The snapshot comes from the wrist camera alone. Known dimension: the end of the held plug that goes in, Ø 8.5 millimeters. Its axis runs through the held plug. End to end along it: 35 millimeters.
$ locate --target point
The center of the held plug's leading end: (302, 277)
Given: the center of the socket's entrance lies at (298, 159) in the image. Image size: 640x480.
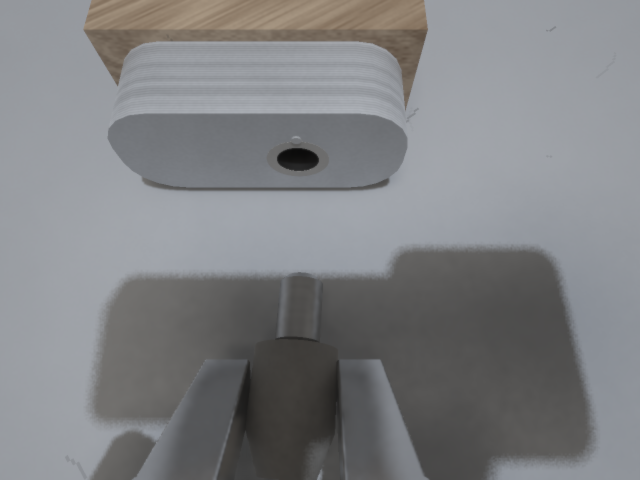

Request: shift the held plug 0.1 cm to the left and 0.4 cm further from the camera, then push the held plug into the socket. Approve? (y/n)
No. That move goes the wrong way. Tilt the held plug's back end 3 degrees to the right and 3 degrees further from the camera, pivoting on its tip. Move the held plug 0.1 cm to the left and 0.4 cm nearer to the camera. Then guide it straight in.
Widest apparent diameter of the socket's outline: 42 px
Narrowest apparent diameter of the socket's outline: 23 px
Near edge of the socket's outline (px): (298, 147)
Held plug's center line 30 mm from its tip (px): (289, 444)
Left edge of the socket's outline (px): (276, 159)
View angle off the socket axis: 57 degrees
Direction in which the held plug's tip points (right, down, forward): [0.06, -0.90, 0.43]
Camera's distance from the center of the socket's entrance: 9.3 cm
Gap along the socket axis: 2.5 cm
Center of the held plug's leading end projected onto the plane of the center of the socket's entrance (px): (304, 170)
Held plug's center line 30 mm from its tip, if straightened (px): (299, 444)
